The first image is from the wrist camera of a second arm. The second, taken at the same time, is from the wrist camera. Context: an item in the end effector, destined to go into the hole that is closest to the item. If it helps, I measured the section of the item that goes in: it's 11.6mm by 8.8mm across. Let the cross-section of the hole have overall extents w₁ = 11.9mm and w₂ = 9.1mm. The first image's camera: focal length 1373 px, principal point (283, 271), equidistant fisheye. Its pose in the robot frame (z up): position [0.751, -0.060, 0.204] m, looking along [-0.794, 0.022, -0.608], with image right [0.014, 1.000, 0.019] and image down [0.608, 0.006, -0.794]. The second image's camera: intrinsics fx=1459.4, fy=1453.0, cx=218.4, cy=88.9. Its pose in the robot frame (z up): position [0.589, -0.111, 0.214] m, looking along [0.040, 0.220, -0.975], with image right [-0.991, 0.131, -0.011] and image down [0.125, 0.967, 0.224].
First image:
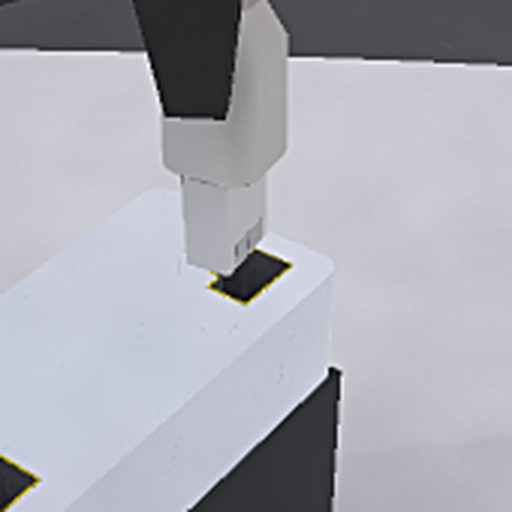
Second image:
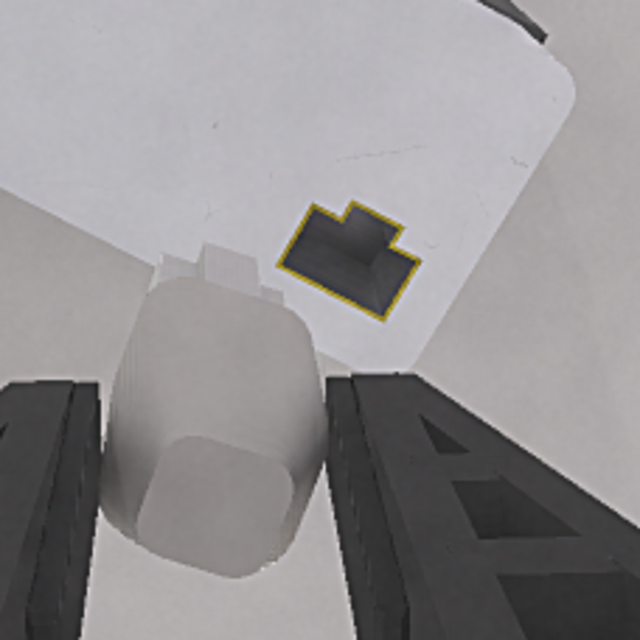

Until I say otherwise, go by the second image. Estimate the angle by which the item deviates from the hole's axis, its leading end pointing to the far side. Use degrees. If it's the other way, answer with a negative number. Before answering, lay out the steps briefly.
If it were straight, the item would be seen about 21° from end-on
It's seen about 20° from end-on
Its tail end leans 21 - 20 = 1° to the near side, so its leading end points to the far side
Answer: 1
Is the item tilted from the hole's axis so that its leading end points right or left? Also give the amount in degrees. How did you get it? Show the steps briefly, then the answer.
Leading end at (210, 303)
30 mm back along its center line: (213, 451)
If it were straight, that would be at (203, 458)
The difference has a component of 11.0 px right
At about 14.12 px/mm, that's 11.0 / 14.12 = 0.8 mm
Its tail end leans asin(0.8 / 30) = 2° that way, so its leading end points left
Answer: Left, 2°
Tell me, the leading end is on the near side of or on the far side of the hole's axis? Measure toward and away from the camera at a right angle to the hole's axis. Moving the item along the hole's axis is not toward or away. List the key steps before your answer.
The second image: leading end at (210, 303), hole at (348, 263)
The first image: leading end at (227, 249), hole at (250, 276)
Let g be the gap along the axis, d the offset away from the second image's camera, and s the offset to the right in the second image
s ≈ -13.5 mm
In the second image it looks 1.0 mm out along the axis: 0.35 g + 0.93 d + 0.12 s = 1.0
In the first image it looks 3.7 mm out along the axis: 0.79 g - 0.02 d + 0.61 s = 3.7
Solving: g = 15.0 mm, d = -2.8 mm
Answer: Near side
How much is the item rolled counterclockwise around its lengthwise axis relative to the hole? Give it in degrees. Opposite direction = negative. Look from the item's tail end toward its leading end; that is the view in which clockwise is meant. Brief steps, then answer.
Across its leading end, its midline runs from (149, 283) to (270, 323)
Matched to the hole, that would run from (154, 275) to (266, 332)
So it's rolled about 9° counterclockwise
Answer: 9
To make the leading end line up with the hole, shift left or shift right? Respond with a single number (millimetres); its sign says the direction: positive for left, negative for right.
-13.5
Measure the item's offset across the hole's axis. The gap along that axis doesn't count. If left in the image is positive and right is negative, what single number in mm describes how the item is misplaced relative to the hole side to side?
+13.5 mm
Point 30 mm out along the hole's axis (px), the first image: (251, 108)
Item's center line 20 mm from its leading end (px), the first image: (224, 125)
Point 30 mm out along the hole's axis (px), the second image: (376, 388)
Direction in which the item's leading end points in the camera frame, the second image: [-0.01, -0.21, 0.98]
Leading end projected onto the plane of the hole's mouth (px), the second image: (212, 249)
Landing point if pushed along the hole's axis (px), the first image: (228, 331)
